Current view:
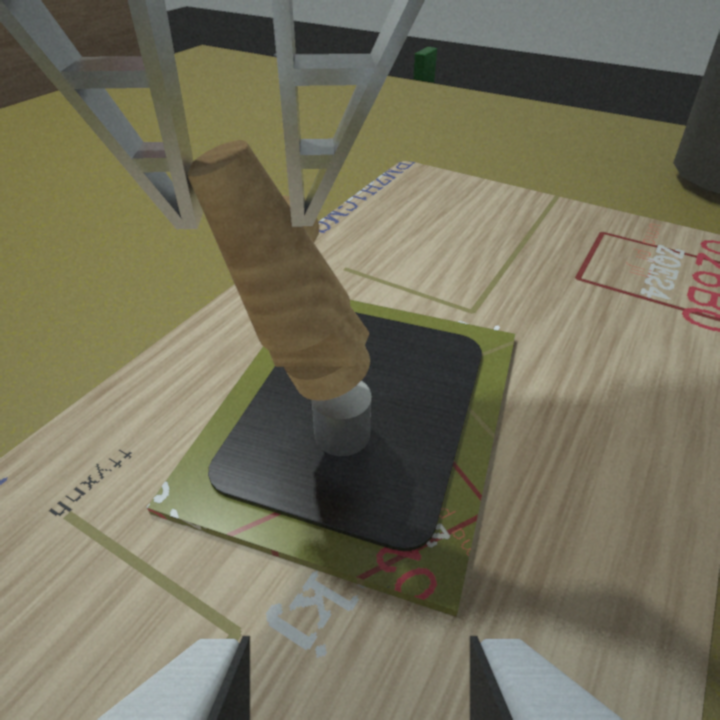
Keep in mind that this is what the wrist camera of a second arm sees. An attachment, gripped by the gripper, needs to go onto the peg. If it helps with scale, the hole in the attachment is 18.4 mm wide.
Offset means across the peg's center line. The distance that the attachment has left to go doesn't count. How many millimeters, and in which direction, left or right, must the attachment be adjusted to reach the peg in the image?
2.3 mm, right
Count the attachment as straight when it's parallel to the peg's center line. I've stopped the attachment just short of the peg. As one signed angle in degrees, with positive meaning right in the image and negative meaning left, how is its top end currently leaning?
-19.5°
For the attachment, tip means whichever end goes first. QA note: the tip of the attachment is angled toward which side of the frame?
Right
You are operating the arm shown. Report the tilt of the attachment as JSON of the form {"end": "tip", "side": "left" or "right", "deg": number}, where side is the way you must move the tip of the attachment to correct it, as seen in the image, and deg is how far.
{"end": "tip", "side": "left", "deg": 19.5}
